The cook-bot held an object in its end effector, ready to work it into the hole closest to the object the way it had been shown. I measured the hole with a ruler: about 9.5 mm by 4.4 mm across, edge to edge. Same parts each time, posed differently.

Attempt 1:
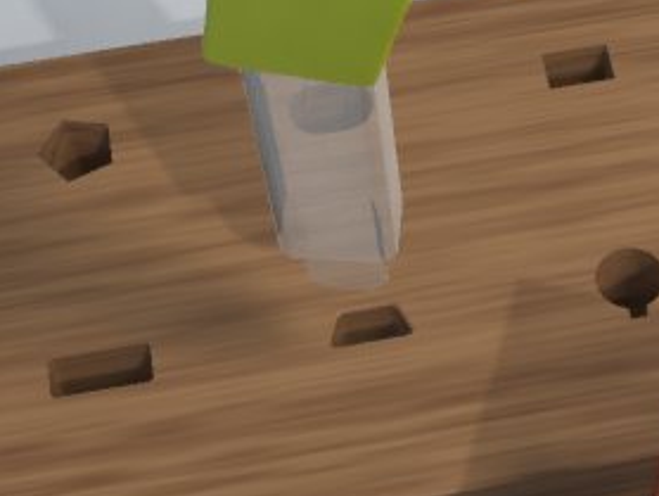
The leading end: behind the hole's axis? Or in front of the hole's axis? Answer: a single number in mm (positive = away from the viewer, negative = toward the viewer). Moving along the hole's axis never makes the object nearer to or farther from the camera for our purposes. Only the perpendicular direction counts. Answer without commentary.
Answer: -5
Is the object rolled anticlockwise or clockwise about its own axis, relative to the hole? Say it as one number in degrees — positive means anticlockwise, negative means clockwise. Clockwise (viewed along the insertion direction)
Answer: -13.9
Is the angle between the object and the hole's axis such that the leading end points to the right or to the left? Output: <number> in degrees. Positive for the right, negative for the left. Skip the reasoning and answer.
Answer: -0.7
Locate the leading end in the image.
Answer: (351, 281)
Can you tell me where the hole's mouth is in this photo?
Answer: (368, 323)
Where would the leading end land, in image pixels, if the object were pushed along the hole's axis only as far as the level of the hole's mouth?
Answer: (366, 358)
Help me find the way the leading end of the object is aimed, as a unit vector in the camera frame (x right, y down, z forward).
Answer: [-0.02, 0.46, 0.89]
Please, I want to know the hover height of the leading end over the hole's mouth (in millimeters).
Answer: 18

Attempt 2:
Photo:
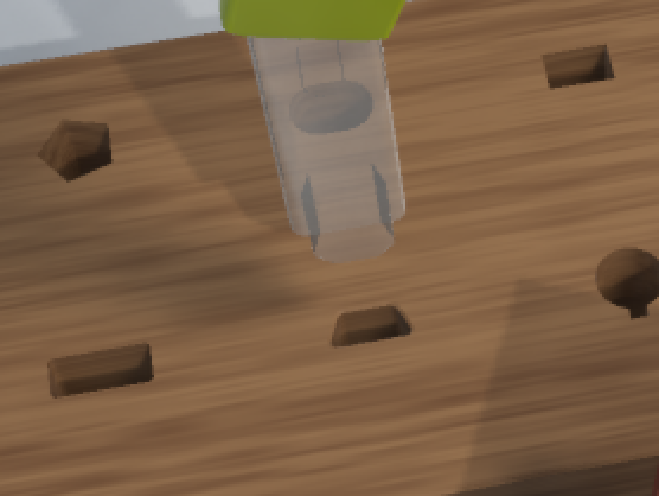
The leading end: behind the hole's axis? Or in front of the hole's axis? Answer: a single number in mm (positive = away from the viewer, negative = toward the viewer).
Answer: 0
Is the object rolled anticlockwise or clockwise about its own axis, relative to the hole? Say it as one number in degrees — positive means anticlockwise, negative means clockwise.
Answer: 0.0
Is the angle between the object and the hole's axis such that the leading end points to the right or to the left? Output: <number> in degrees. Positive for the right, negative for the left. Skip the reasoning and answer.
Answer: 0.0
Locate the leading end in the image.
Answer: (355, 252)
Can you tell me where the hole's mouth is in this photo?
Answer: (368, 323)
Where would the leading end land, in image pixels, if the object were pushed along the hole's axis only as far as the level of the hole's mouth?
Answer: (368, 323)
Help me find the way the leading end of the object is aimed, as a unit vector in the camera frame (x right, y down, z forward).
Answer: [-0.01, 0.47, 0.89]
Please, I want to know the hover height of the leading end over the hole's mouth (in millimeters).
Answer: 16

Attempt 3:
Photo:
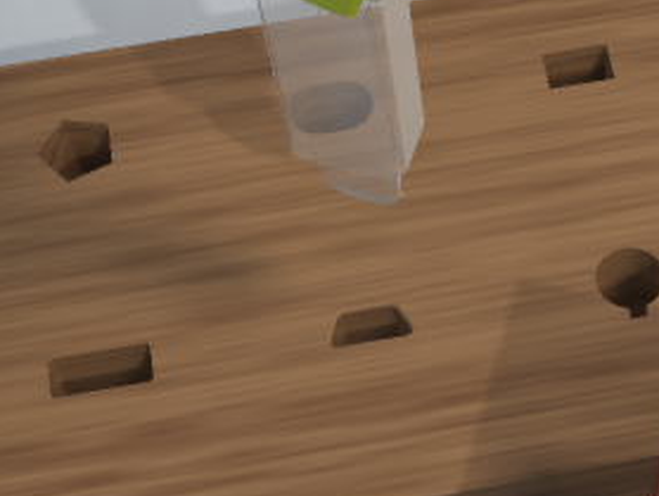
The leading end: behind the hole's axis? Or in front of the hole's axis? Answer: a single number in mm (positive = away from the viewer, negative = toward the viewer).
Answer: 1
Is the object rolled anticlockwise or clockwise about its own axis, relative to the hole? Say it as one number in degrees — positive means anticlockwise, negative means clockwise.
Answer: -27.6
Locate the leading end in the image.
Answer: (368, 192)
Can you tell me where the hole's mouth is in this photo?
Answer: (368, 323)
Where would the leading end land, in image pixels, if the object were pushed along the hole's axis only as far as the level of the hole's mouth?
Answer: (388, 309)
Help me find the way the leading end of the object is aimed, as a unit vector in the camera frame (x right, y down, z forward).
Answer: [-0.01, 0.41, 0.91]
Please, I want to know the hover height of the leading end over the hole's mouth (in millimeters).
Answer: 25
